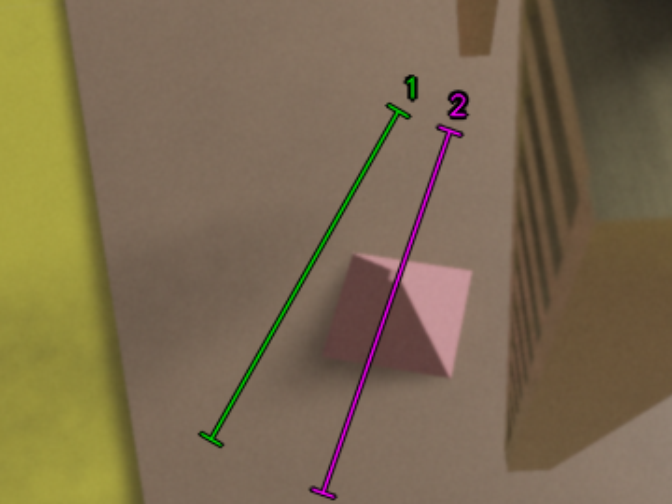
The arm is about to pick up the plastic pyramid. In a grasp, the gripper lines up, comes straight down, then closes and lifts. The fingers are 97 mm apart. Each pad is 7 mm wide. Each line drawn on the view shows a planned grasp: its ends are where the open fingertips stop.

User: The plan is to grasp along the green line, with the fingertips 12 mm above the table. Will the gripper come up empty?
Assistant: Yes
